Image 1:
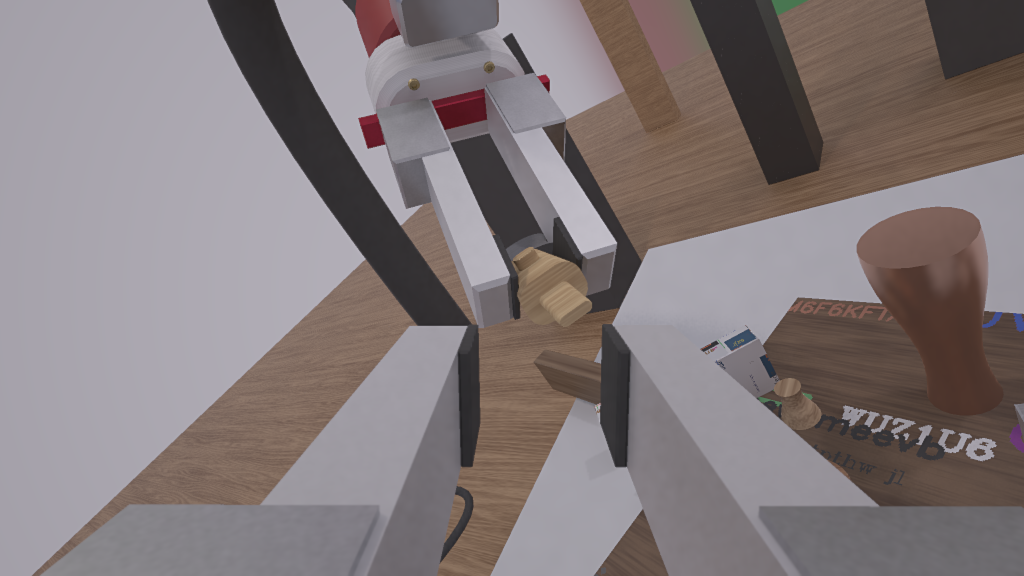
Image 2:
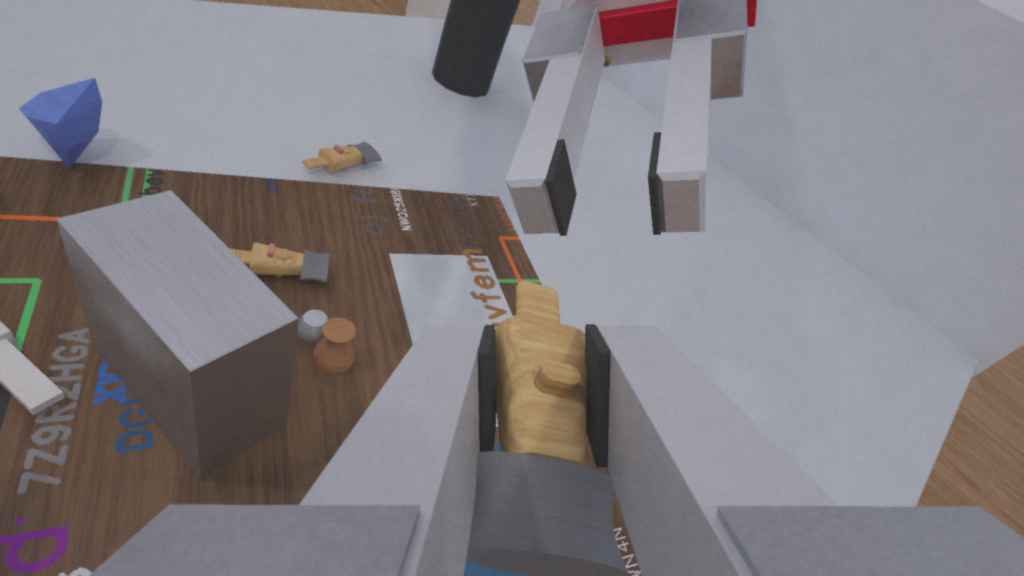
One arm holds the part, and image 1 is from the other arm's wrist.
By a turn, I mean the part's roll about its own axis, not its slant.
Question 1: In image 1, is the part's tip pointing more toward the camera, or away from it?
toward
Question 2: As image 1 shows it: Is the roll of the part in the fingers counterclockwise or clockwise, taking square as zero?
counterclockwise
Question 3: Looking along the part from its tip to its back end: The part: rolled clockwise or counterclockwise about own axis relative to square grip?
counterclockwise
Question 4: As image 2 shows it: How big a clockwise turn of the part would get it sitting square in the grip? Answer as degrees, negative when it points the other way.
-19.5
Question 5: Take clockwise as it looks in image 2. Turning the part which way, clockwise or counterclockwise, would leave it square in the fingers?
counterclockwise
